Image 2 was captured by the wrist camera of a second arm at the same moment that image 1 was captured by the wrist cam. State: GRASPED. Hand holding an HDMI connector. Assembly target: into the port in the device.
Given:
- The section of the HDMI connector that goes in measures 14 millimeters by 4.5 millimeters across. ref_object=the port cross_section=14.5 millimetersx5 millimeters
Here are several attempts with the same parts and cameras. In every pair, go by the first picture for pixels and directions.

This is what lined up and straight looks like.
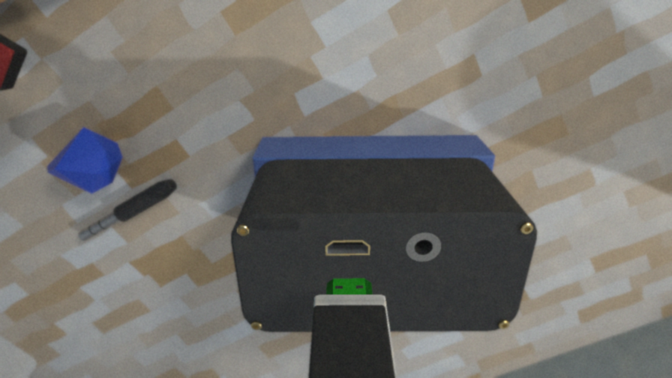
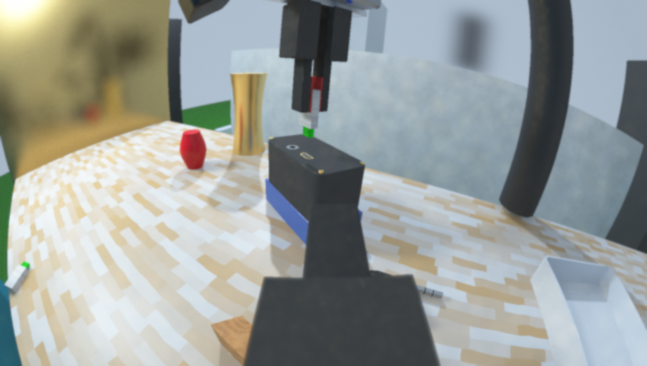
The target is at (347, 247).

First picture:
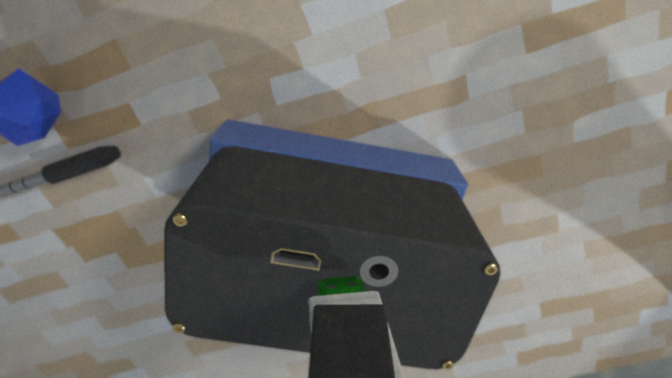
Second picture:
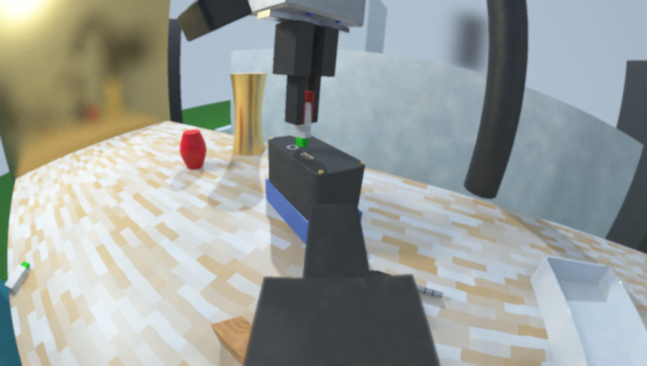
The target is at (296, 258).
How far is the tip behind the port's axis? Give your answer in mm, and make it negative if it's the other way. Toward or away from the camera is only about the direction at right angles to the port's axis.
4.1
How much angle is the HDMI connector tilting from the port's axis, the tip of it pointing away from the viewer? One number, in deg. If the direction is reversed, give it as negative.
-1
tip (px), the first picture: (339, 281)

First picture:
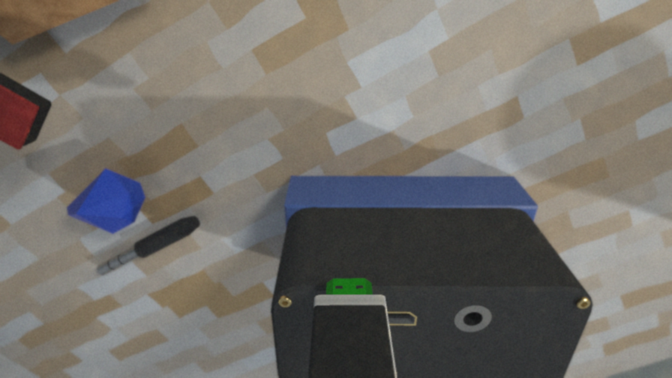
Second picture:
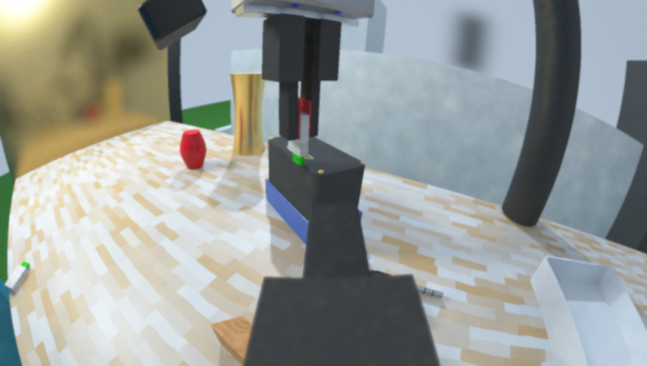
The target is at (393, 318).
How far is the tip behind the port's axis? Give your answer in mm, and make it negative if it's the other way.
-19.3
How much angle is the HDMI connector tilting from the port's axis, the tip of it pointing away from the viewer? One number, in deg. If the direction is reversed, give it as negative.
2
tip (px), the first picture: (348, 283)
